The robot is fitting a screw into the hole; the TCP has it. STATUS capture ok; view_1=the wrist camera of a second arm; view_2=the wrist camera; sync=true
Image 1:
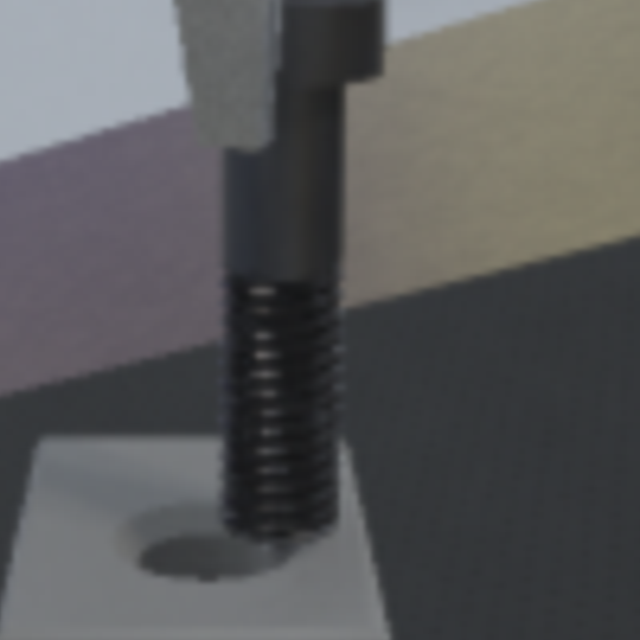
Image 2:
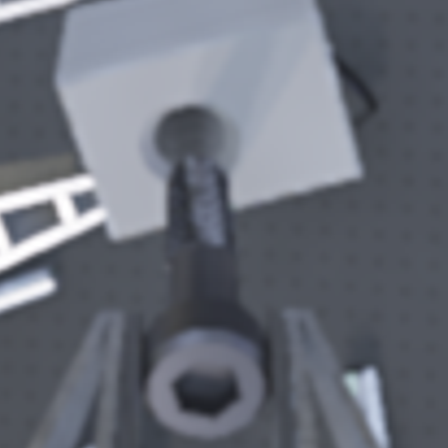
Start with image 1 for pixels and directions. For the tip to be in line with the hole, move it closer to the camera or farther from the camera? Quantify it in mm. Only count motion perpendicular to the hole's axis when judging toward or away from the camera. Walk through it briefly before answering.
Image 1: tip at x=279, y=522, hole at x=206, y=539
Image 2: tip at x=197, y=183, hole at x=190, y=144
Let g be the gap along the axis, d the offset away from image 1's camera, and s the offset to the right in image 1
s ≈ 5.9 mm
In image 1 it looks 1.4 mm out along the axis: 0.91 g + 0.41 d - 0.01 s = 1.4
In image 2 it looks 1.0 mm across the axis (right is positive): 0.98 d + 0.22 s = 1.0
Solving: g = 1.7 mm, d = -0.3 mm
Final answer: farther, 0.3 mm
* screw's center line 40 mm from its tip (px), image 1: x=284, y=30
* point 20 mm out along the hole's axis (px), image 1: x=207, y=302
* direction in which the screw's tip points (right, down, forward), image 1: [0.00, 0.98, 0.20]
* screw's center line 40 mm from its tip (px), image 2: x=205, y=367
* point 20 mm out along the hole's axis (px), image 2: x=192, y=221
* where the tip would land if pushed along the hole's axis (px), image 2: x=197, y=177
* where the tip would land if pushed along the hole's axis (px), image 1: x=279, y=542

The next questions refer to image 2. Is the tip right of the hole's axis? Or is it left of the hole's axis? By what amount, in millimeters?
right, 0.9 mm
